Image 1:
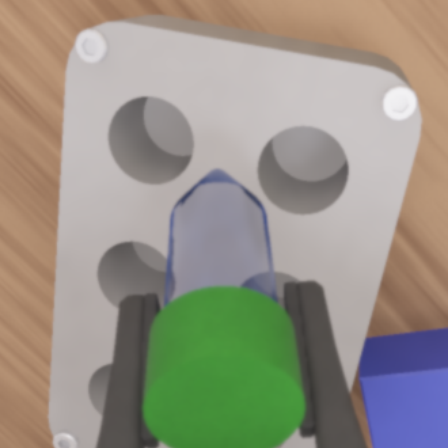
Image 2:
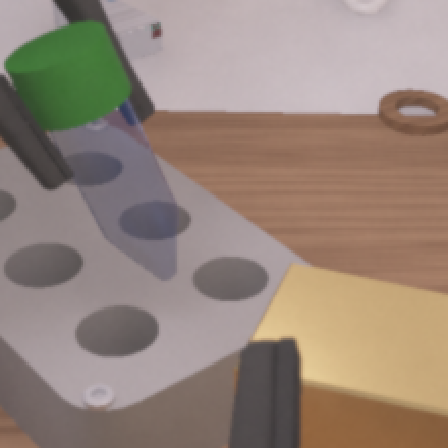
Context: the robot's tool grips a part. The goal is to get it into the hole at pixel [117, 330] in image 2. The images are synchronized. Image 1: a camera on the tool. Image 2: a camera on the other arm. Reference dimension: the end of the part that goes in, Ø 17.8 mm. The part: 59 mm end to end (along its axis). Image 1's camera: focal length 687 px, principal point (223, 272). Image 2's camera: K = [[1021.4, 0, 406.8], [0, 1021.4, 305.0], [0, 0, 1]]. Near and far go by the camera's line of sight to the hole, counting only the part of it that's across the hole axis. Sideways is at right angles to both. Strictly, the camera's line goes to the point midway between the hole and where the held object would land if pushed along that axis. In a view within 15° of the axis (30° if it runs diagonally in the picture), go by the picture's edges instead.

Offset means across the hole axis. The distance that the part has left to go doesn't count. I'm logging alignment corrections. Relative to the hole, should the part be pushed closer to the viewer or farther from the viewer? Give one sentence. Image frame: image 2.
It should be pushed closer to the viewer.
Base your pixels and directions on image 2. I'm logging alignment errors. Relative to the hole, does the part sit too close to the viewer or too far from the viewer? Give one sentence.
It sits too far from the viewer.
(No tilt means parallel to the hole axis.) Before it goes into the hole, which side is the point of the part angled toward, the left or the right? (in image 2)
It's angled toward the right.
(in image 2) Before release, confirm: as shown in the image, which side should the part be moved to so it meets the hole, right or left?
Left
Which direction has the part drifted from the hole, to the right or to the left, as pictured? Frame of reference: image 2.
It has drifted to the right.
